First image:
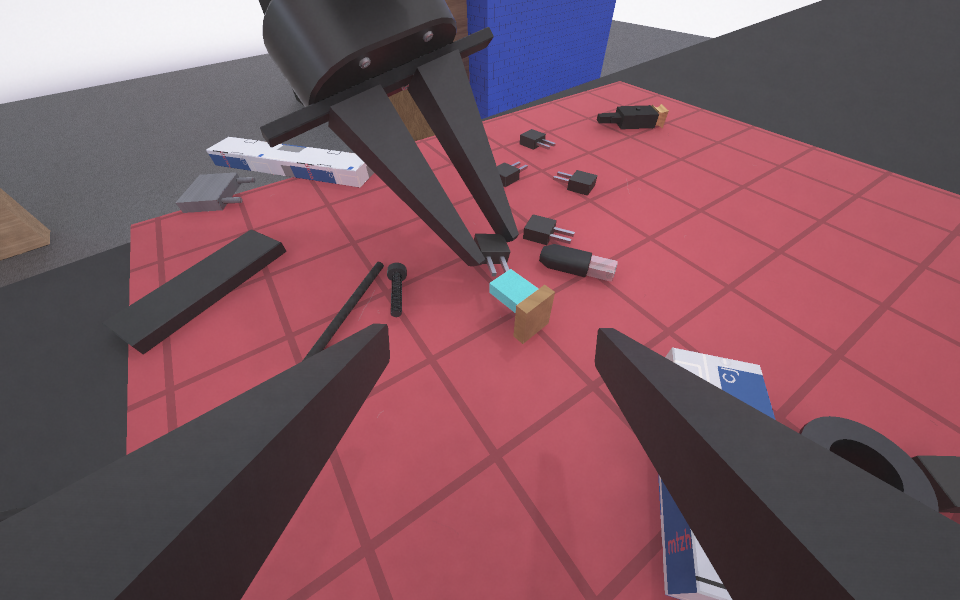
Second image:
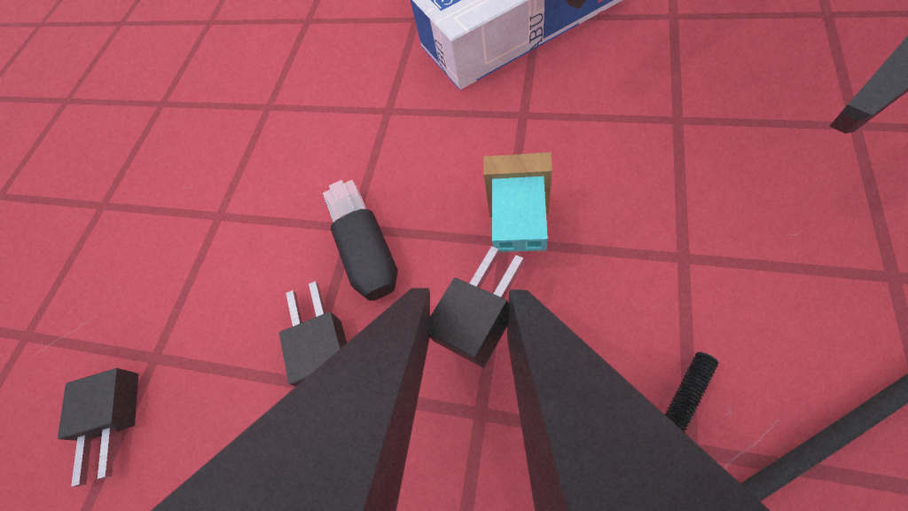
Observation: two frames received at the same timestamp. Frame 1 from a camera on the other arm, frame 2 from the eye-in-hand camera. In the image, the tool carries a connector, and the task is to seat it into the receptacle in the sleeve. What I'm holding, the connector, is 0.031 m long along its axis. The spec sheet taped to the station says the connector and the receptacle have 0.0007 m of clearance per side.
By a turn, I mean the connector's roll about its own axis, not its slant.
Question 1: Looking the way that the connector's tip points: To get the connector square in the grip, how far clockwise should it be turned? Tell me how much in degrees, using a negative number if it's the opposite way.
20
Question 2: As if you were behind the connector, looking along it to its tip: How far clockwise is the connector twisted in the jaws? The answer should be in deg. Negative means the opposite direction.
-20
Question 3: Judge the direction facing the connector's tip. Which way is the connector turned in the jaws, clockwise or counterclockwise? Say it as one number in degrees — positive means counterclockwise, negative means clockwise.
-20
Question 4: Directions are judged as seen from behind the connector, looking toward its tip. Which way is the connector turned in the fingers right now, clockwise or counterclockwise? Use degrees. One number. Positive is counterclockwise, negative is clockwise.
20
